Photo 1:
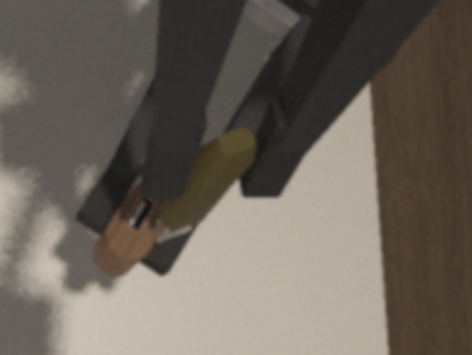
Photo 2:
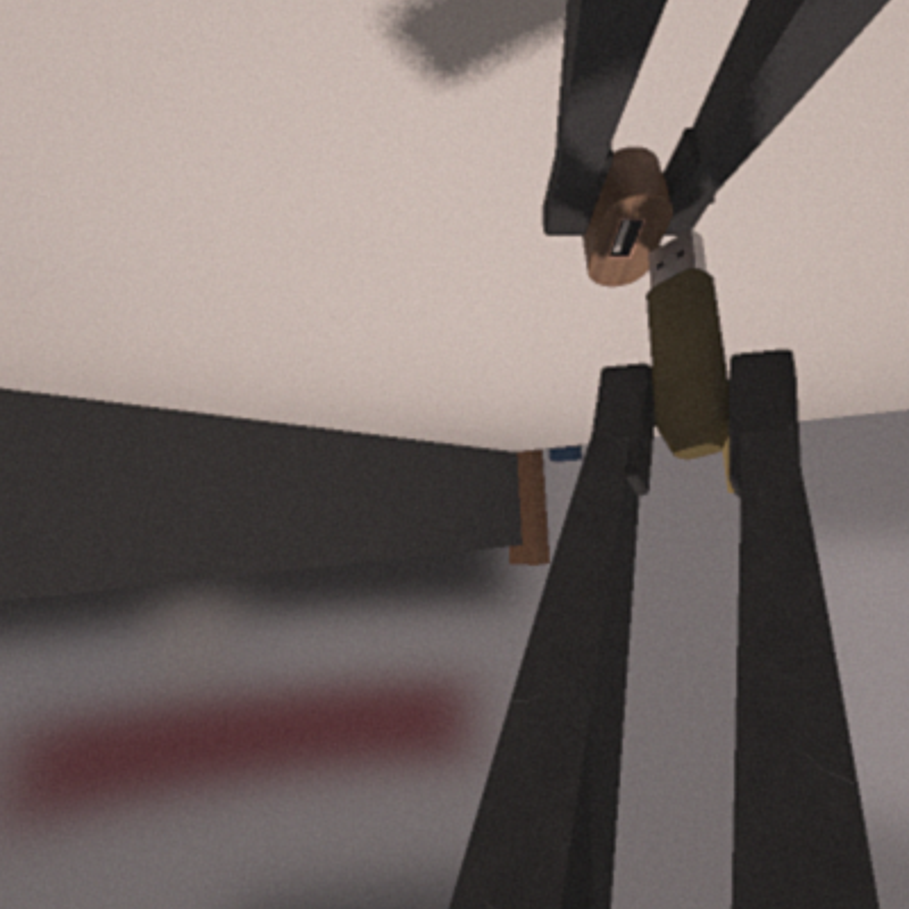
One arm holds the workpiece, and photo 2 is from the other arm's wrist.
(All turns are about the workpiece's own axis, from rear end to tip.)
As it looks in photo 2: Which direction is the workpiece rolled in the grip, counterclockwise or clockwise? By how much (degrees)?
23° counterclockwise

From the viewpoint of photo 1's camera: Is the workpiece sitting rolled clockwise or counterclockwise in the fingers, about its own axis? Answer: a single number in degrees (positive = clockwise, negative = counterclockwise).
-23

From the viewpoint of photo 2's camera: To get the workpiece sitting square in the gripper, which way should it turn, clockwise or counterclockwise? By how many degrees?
23° clockwise

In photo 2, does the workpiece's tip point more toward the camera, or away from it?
Away
